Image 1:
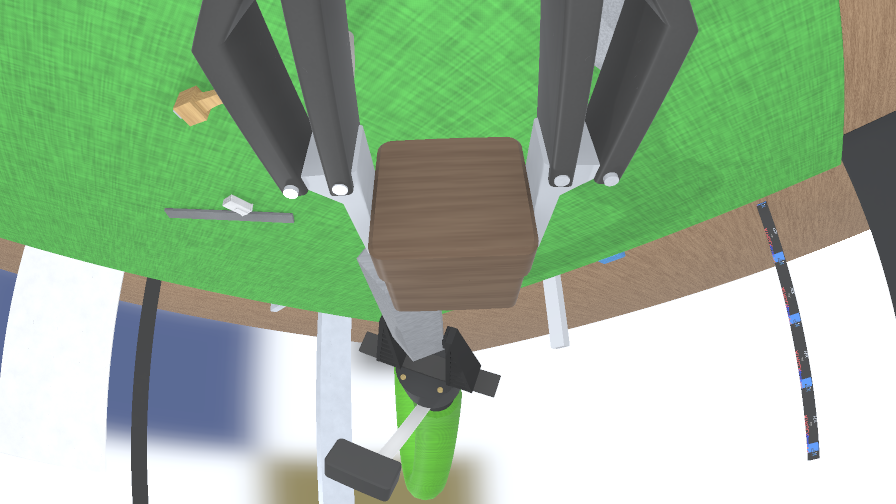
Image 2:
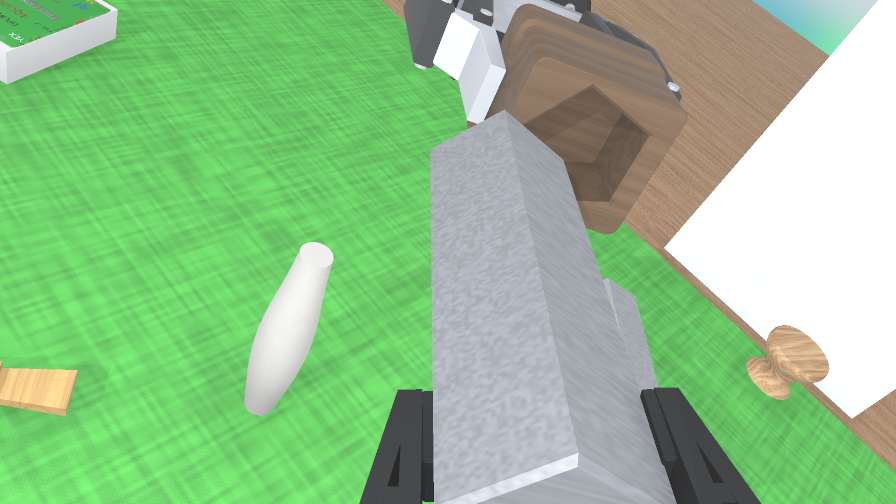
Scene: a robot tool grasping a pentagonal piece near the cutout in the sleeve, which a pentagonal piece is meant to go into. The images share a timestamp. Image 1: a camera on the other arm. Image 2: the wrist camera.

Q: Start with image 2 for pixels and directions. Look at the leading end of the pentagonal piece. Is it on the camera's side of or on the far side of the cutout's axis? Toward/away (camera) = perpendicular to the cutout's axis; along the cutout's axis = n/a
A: camera's side
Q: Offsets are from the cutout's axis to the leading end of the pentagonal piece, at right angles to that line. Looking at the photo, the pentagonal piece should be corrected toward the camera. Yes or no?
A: No
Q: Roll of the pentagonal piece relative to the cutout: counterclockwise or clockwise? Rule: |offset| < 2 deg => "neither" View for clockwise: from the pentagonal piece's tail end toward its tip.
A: clockwise
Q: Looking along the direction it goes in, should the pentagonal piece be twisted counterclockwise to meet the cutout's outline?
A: Yes.
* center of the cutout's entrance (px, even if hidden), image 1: [453, 258]
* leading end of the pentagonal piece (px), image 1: [398, 253]
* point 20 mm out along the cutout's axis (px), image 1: [453, 280]
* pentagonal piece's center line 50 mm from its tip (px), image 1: [410, 298]
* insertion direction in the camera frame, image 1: [-0.02, -0.51, -0.86]
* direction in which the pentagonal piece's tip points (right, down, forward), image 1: [-0.03, -0.51, -0.86]
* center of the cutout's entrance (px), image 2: [579, 154]
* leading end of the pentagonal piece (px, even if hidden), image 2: [493, 171]
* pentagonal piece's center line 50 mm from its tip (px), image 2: [511, 280]
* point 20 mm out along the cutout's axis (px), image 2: [592, 188]
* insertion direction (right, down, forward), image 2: [-0.02, -0.59, 0.81]
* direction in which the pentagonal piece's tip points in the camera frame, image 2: [-0.03, -0.59, 0.81]
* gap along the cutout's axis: 10.5 mm
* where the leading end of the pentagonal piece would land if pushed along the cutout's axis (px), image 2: [491, 154]
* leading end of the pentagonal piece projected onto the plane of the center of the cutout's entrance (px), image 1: [395, 241]
